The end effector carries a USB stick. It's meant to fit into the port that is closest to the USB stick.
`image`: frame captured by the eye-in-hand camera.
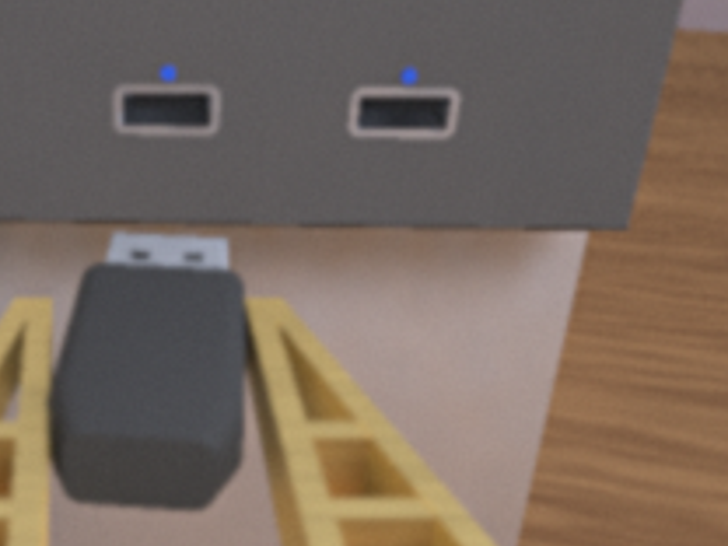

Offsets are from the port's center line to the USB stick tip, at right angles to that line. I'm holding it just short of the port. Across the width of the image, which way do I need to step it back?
To the right.
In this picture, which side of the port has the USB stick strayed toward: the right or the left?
It has strayed toward the left.
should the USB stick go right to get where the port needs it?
yes
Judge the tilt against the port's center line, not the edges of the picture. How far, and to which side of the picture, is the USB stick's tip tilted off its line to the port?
5° to the right
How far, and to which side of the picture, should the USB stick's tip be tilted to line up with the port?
5° to the left
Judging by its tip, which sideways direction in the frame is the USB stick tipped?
Right
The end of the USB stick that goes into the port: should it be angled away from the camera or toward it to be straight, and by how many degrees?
Toward the camera, 3°
